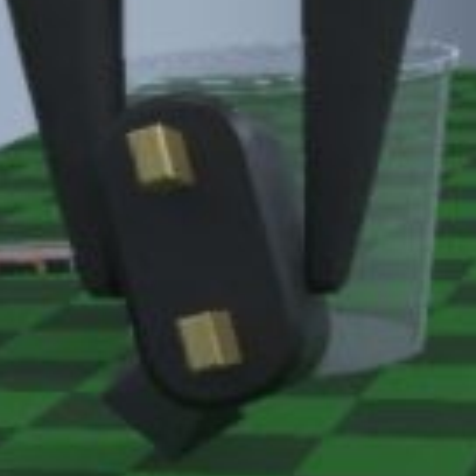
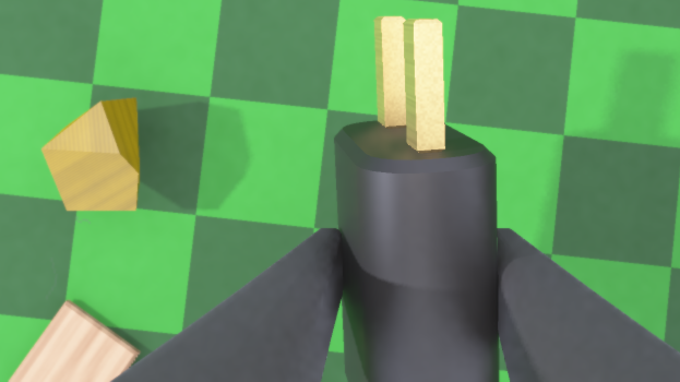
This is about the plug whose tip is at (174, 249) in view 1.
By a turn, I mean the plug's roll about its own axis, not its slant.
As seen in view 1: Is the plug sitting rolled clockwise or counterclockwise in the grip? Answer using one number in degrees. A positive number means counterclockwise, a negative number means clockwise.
13.8

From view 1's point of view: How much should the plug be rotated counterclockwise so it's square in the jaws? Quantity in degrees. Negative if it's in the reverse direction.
-13.8

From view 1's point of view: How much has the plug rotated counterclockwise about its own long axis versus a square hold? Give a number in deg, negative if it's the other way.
13.8
